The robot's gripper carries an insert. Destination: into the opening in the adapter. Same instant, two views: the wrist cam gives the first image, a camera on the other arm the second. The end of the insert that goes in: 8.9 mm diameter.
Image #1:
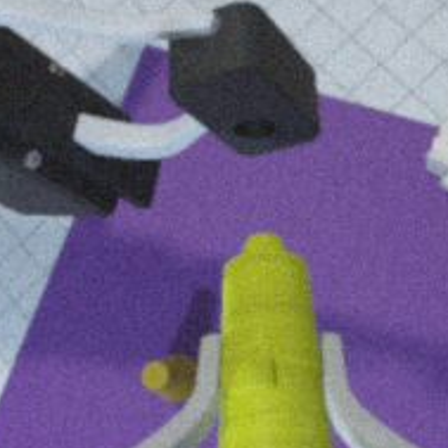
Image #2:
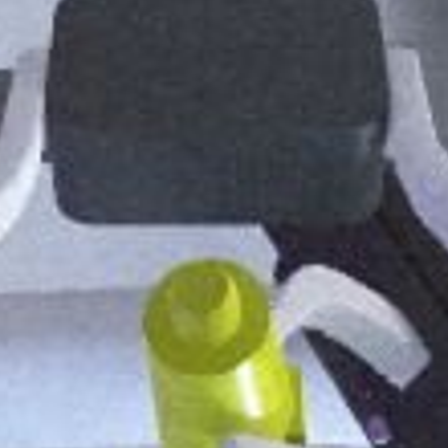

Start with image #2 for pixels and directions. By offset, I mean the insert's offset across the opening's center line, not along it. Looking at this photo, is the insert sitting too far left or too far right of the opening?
It's sitting too far right.
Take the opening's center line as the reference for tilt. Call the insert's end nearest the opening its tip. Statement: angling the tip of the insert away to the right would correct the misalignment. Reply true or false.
true
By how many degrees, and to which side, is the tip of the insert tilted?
6° to the left
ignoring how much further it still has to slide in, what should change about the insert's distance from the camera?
make it closer
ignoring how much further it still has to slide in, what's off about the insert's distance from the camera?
it's too far
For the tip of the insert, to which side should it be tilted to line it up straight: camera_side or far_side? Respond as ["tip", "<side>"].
["tip", "far_side"]
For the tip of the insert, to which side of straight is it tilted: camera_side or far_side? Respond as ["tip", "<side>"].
["tip", "camera_side"]
